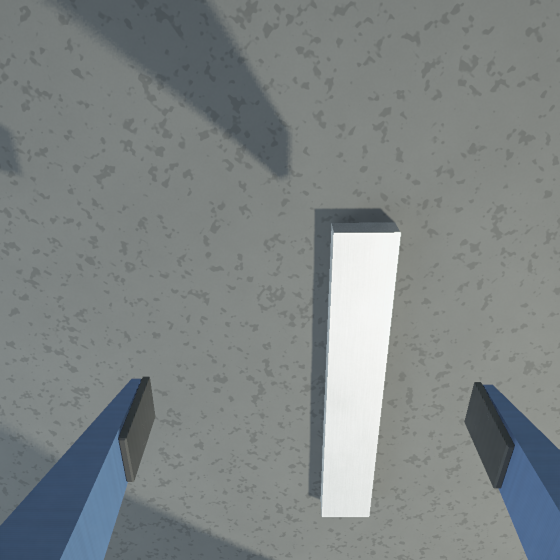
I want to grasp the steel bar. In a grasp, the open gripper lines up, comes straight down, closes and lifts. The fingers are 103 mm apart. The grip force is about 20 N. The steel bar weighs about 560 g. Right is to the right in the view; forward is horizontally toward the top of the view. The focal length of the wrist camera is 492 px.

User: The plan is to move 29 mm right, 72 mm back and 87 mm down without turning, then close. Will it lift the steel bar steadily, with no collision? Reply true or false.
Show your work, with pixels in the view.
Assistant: Open fingertips: [259, 390] and [446, 393]
Their height above the table: 7 mm
Way in: clear.
The fingers overlap it by 6 mm from their tips.
Width at the pads: 29 mm
Once gripped, the pads press on it head-on.
Weight: about 560 g
Center of mass: [353, 391], 0 mm horizontally from the middle of where it's gripped
The pads can hold that.
Answer: true
